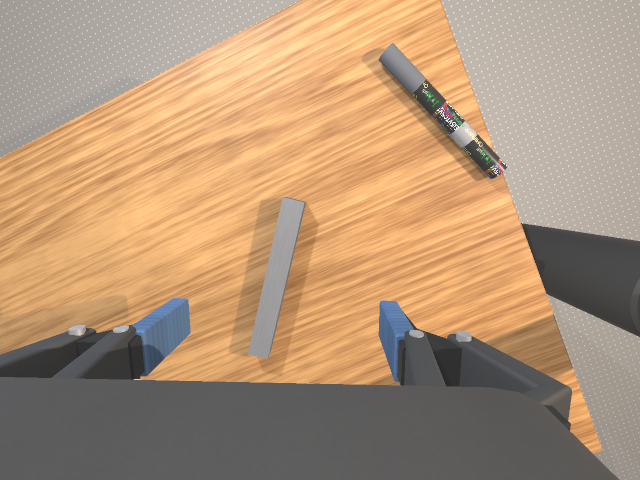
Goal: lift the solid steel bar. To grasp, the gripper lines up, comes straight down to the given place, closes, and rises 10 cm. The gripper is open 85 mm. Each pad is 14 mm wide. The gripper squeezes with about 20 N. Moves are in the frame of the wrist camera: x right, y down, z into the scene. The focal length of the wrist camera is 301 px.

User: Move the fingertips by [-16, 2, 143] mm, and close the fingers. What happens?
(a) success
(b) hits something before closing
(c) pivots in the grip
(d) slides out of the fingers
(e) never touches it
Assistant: a
